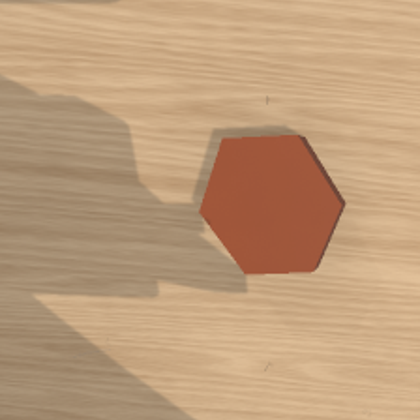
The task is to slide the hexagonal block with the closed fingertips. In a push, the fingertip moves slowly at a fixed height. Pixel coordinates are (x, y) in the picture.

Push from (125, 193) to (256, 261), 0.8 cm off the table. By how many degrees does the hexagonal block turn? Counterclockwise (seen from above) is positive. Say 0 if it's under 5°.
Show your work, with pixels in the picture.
In the picture, it goes mostly right.
The center of mass is at (274, 207).
The push's line passes below the center of mass.
Pushing right, below the center of mass, turns it counterclockwise.
Answer: 20
